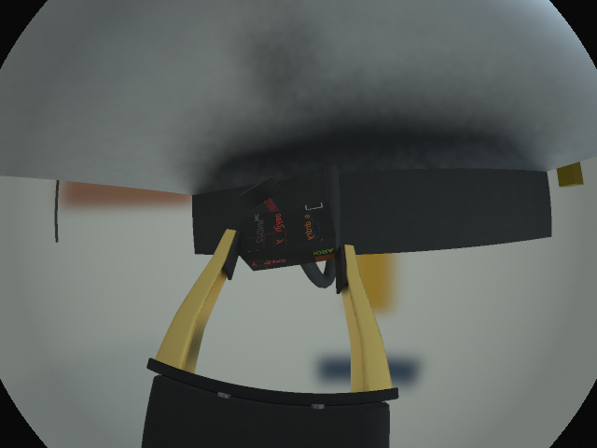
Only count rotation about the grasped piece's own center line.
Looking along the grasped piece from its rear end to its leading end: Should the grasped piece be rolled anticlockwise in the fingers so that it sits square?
no

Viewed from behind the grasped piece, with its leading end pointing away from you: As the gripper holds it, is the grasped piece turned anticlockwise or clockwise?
anticlockwise

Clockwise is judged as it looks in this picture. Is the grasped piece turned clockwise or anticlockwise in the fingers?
anticlockwise

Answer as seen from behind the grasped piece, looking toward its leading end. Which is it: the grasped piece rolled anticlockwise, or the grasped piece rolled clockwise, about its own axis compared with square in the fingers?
anticlockwise
